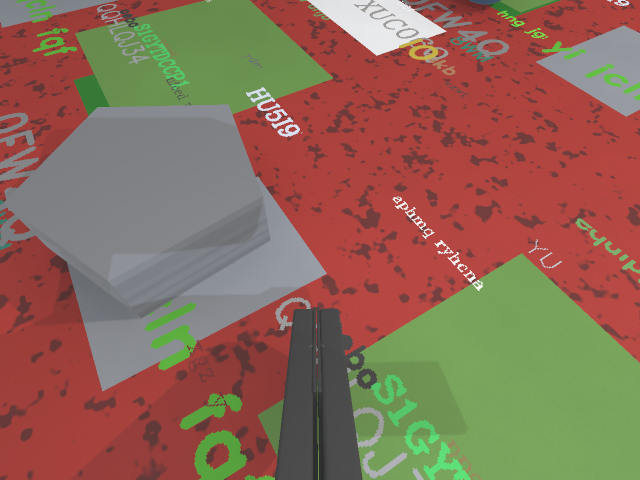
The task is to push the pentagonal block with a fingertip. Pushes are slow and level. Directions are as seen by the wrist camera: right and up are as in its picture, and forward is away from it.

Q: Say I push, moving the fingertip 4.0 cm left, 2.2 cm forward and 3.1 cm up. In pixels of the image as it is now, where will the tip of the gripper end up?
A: (192, 233)

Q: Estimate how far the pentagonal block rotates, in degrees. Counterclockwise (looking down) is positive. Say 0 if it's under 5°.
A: 0
